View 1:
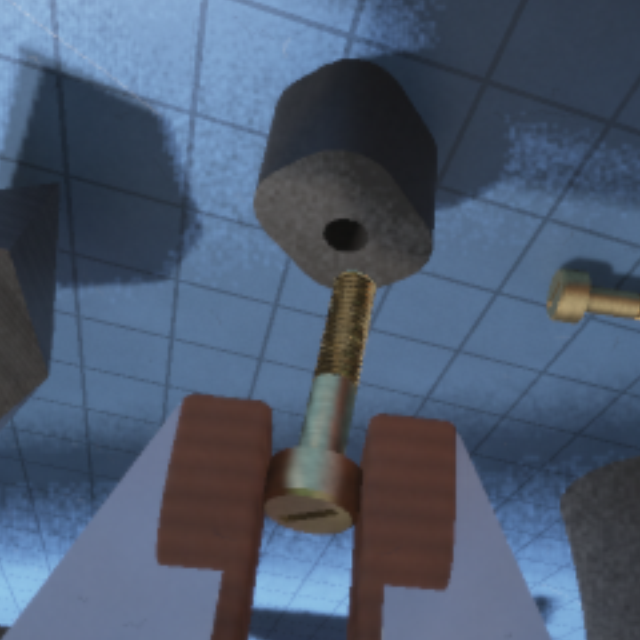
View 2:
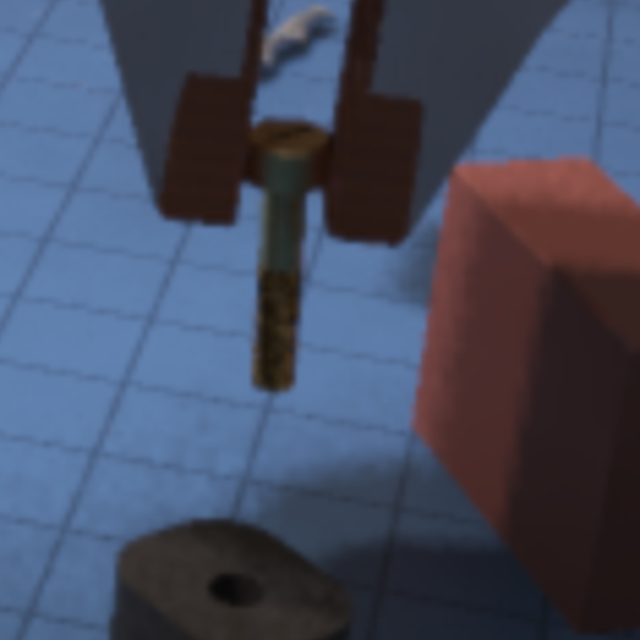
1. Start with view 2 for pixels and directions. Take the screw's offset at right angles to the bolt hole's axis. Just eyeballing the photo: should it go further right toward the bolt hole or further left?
It should go further left.
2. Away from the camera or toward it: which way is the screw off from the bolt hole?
away
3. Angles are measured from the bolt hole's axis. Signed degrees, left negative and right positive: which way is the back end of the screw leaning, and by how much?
-3°
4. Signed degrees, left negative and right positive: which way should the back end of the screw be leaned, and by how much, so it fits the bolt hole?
+3°
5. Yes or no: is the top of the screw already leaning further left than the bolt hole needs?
yes
